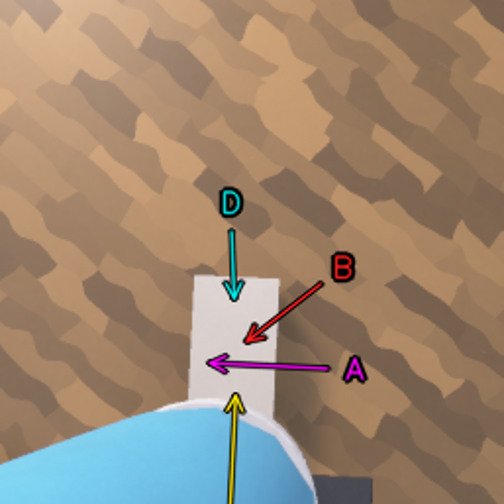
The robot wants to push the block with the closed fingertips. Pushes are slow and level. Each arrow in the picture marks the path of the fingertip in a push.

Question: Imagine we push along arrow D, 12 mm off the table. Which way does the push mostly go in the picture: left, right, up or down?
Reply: down

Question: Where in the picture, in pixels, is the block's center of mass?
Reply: (235, 350)

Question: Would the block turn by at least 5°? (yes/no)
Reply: no
